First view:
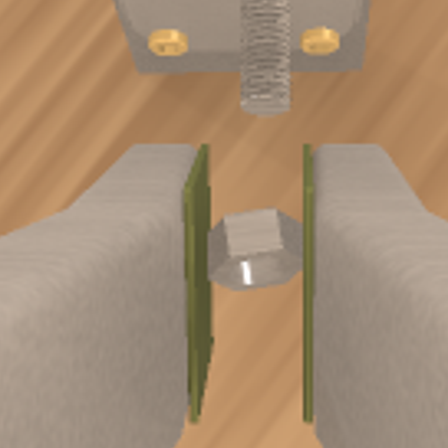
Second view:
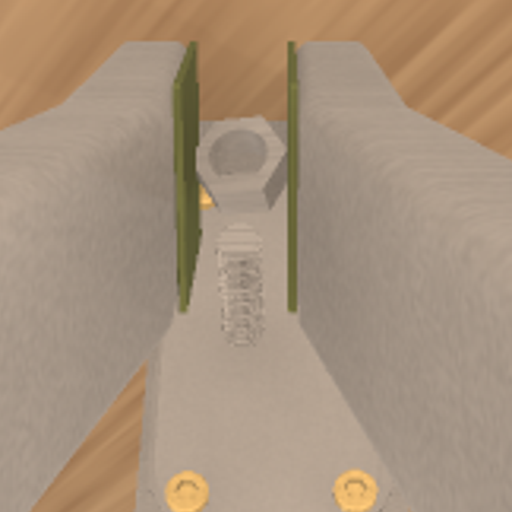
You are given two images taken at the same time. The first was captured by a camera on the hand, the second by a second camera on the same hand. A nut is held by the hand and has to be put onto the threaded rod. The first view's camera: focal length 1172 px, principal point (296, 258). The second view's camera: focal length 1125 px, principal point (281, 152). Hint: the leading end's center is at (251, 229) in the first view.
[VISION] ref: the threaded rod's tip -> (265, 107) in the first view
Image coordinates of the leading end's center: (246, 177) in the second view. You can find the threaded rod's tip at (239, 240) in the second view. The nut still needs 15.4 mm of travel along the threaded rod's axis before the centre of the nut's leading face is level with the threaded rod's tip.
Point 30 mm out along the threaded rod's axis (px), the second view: (229, 68)
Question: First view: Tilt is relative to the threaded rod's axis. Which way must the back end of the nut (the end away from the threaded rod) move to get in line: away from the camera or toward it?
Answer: Away from the camera
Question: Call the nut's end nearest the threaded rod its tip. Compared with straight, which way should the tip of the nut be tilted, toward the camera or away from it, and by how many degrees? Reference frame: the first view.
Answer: Toward the camera, 10.1°
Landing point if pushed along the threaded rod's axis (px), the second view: (250, 258)
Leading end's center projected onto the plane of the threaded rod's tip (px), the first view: (251, 98)
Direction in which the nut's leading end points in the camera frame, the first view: [-0.16, -0.90, 0.40]
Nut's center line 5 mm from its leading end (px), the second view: (238, 154)
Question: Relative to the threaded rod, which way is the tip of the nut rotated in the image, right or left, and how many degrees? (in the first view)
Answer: Left, 8.6 degrees
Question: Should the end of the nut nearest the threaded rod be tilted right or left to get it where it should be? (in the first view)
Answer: right
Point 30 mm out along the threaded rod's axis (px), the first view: (266, 364)
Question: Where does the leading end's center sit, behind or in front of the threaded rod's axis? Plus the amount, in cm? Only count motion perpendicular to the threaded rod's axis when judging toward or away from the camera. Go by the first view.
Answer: 0.3 cm in front
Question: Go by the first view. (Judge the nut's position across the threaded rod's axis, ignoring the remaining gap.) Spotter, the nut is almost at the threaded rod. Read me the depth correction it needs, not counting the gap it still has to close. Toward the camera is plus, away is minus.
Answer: -3 mm
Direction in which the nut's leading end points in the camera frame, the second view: [0.16, 0.53, 0.83]
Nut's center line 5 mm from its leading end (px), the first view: (258, 270)
